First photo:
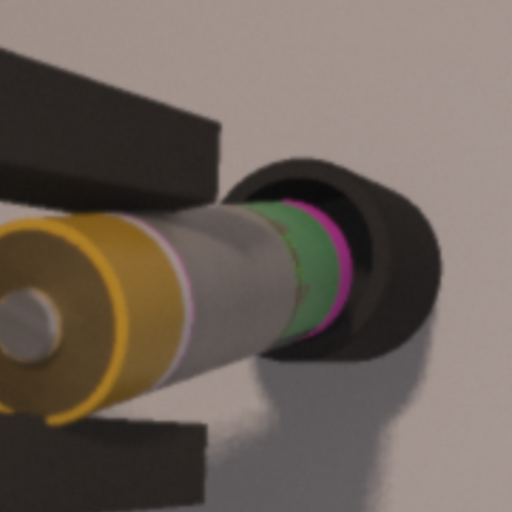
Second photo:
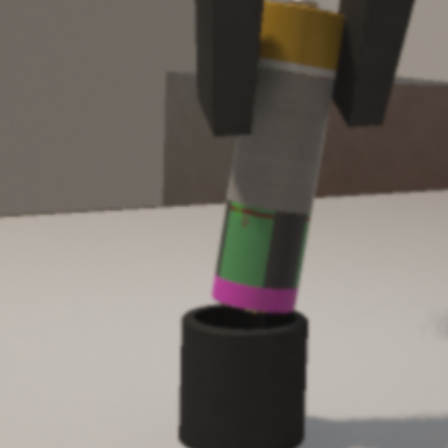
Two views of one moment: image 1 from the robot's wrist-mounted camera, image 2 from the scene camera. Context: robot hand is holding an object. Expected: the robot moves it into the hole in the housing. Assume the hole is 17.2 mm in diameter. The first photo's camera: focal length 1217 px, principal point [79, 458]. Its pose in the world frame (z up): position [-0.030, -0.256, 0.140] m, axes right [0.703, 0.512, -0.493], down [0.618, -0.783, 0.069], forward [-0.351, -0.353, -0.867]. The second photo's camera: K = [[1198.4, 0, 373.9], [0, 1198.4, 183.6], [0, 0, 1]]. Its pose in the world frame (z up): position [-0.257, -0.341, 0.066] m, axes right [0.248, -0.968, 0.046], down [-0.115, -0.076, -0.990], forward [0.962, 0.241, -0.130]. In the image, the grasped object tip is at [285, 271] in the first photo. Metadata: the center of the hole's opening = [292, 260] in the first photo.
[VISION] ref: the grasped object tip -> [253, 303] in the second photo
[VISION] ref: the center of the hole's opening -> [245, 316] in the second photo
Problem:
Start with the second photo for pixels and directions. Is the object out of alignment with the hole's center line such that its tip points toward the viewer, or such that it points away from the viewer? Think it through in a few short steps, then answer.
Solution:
If it were straight, the object would be seen about 77° from end-on
It's seen about 79° from end-on
Its rear end leans 79 - 77 = 2° away from the viewer, so its tip points toward the viewer
So: Toward
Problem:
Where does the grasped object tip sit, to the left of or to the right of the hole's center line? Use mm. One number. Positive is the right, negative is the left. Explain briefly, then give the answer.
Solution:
Tip at [253, 303], hole at [245, 316]
Gap along the axis ≈ 2.2 mm
Pushed straight in, it lands at [252, 316]
Its miss has a component of 7.2 px to the right
Scale that way ≈ 5.99 px/mm
Offset = 7.2 / 5.99 = 1.2 mm
So: 1.2
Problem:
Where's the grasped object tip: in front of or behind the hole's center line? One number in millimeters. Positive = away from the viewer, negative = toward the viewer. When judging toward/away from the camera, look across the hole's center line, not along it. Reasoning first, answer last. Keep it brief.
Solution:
The second photo: tip at [253, 303], hole at [245, 316]
The first photo: tip at [285, 271], hole at [292, 260]
Let g be the gap along the axis, d the offset away from the second photo's camera, and s the offset to the right in the second photo
s ≈ 1.2 mm
In the second photo it looks 2.2 mm out along the axis: 0.97 g + 0.24 d = 2.2
In the first photo it looks 0.4 mm out along the axis: 0.35 g - 0.94 d + 0.04 s = 0.4
Solving: g = 2.2 mm, d = 0.4 mm
So: 0.4
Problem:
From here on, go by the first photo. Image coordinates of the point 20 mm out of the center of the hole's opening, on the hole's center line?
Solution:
[216, 244]
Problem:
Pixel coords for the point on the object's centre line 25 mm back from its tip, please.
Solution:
[184, 292]
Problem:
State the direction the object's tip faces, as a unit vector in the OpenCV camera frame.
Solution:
[0.49, -0.20, 0.85]
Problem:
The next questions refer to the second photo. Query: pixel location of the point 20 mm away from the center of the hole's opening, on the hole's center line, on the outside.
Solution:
[249, 198]
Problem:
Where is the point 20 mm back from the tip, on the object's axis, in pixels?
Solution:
[272, 186]
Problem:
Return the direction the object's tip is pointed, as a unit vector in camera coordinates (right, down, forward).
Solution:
[-0.17, 0.98, 0.08]
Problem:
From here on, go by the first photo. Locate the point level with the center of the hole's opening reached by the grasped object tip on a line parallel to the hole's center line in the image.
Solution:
[292, 272]
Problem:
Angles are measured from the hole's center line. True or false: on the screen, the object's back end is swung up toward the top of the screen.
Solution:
False
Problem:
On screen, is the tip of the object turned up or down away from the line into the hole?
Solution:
up
